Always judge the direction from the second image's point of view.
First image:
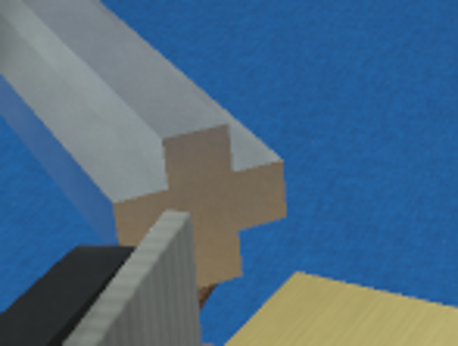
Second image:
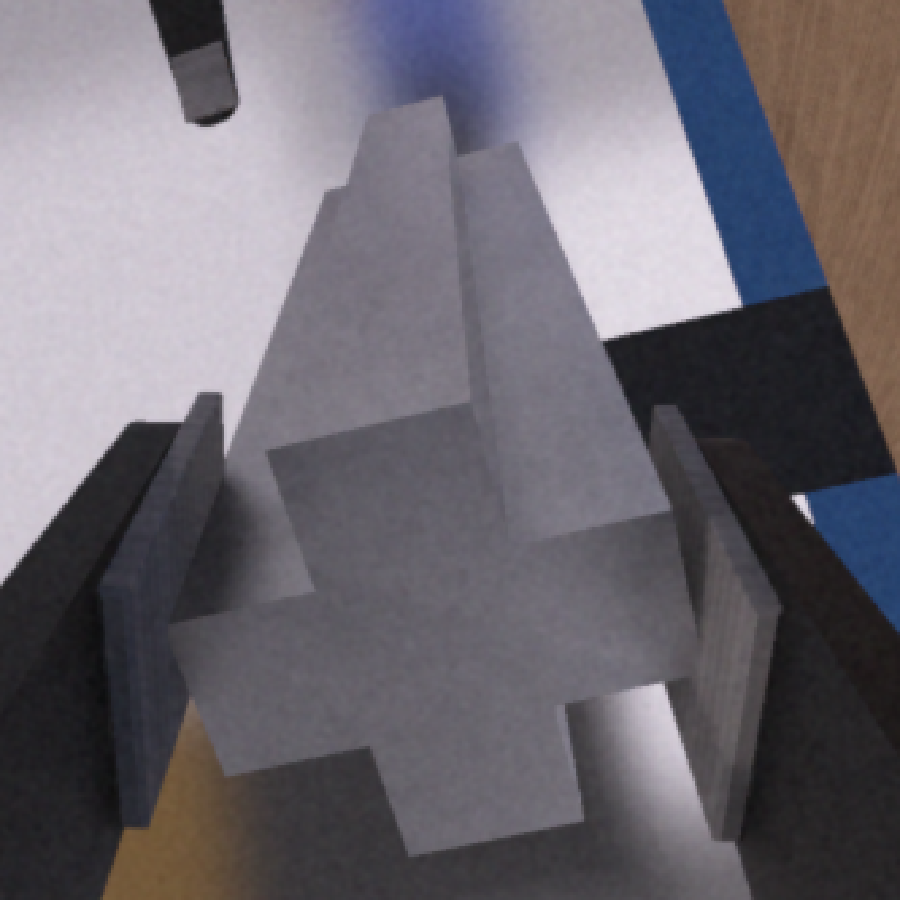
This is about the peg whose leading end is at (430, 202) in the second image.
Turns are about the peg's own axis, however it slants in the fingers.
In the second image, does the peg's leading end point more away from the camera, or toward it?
away
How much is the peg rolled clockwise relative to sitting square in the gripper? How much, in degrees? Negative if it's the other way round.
-17
